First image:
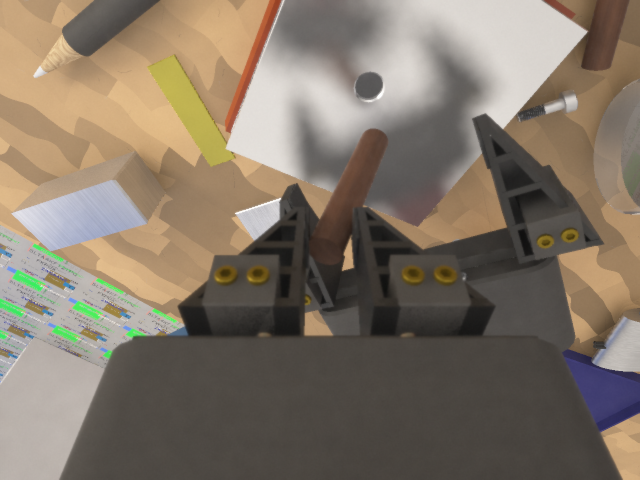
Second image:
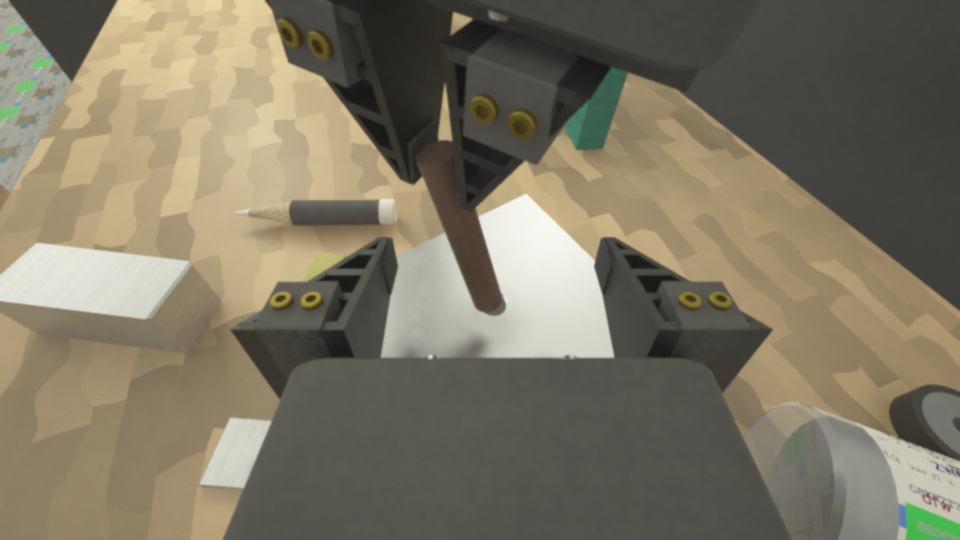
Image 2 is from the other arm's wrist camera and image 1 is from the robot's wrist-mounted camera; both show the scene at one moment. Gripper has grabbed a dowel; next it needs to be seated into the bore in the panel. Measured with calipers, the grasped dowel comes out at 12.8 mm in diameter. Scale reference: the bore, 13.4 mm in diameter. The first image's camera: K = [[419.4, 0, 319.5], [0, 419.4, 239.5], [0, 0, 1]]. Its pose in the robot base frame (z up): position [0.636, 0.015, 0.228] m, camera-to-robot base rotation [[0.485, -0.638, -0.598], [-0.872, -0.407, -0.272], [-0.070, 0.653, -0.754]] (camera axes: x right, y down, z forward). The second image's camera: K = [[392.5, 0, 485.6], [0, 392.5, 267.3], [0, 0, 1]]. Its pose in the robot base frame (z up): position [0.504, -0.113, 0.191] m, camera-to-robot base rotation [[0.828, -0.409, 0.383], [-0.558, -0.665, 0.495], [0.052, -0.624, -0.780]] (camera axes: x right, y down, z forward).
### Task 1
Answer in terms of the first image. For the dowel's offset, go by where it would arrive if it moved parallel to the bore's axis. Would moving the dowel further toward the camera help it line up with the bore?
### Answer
Yes
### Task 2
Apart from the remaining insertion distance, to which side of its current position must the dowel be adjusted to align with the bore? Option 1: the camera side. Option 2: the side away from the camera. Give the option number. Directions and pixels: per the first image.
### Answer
1
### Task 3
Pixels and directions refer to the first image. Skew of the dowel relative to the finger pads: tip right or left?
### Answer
right
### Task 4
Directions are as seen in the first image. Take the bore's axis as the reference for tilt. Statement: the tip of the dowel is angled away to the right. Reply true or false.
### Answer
true
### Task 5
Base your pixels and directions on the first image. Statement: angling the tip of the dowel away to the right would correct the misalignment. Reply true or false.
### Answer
false
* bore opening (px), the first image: (369, 87)
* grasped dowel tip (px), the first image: (374, 141)
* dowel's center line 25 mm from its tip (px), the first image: (360, 172)
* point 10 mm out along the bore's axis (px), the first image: (371, 96)
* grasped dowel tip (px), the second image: (487, 300)
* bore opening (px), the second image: (493, 303)
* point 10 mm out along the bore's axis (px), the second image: (495, 292)
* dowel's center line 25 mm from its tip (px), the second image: (474, 261)
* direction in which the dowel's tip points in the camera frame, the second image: [0.21, 0.65, 0.73]
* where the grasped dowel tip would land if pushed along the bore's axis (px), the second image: (482, 326)
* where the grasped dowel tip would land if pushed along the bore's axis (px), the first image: (369, 115)
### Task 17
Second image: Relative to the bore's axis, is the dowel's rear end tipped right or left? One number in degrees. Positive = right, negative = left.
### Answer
-19
